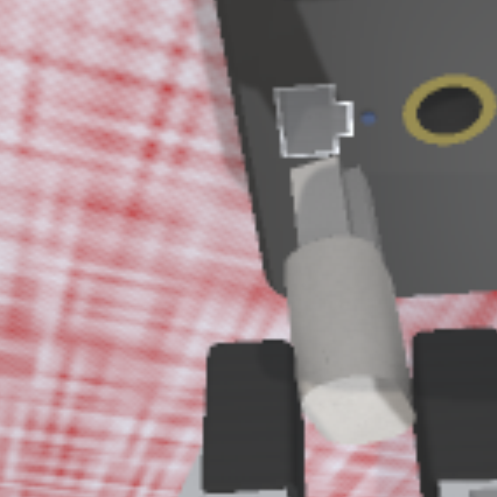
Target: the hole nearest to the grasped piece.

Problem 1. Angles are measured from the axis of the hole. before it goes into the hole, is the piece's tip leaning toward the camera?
yes
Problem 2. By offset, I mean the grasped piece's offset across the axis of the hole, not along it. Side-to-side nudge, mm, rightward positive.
-2.2 mm
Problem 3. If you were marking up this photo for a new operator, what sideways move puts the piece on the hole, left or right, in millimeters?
Left, 2.2 mm
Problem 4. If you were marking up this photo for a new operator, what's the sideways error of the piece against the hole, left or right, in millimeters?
Right, 2.2 mm
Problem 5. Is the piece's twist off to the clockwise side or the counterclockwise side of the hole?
counterclockwise
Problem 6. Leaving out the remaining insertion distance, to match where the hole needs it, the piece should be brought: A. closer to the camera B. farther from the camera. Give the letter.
A
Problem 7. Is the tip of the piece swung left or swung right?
It's swung left.
